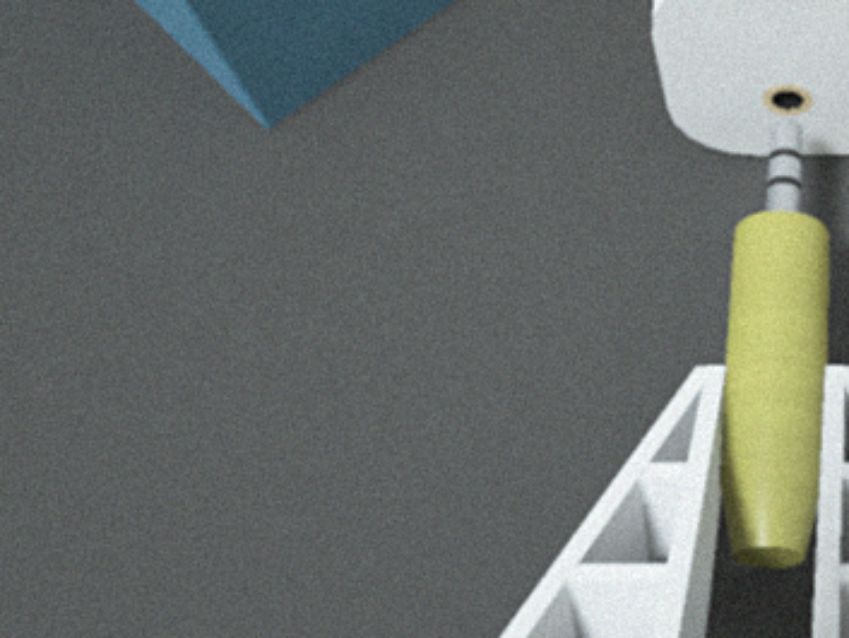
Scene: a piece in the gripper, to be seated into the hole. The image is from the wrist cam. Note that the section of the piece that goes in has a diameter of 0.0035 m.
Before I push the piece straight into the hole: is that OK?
Yes. It's lined up and straight, so push it straight in.
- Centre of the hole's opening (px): (787, 100)
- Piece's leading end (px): (786, 125)
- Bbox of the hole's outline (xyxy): [770, 89, 804, 110]
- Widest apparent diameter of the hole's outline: 34 px
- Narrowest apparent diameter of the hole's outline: 21 px
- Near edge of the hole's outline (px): (788, 89)
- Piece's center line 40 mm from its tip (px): (771, 480)
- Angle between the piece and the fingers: 25°
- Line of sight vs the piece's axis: 54°
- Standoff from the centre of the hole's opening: 3.5 mm
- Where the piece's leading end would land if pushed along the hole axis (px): (787, 99)
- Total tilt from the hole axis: 0°
